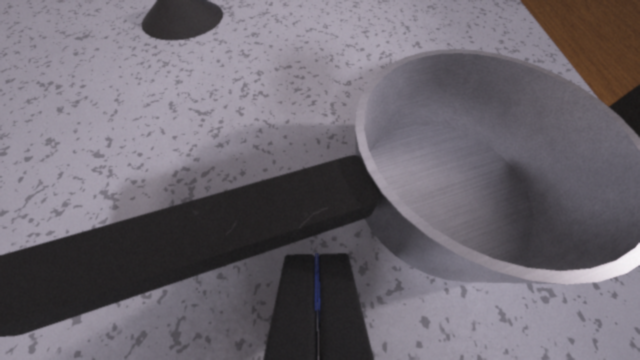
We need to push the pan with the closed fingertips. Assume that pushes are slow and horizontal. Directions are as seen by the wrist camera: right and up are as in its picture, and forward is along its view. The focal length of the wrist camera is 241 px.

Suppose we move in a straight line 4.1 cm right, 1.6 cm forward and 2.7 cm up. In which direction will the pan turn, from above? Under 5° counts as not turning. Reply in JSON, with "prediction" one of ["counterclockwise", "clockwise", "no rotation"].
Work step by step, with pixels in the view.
The push goes from [317, 277] to [399, 210].
In the view, it goes mostly right.
The center of mass is at [439, 178]. Projected to the push's height, it's at [433, 185].
The push's line passes through the center of mass.
Pushing right, through the center of mass, slides it with almost no turn.
Answer: {"prediction": "no rotation"}

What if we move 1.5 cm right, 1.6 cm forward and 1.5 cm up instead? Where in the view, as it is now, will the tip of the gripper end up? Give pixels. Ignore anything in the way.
[348, 235]

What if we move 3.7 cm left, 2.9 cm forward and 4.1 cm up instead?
[250, 181]
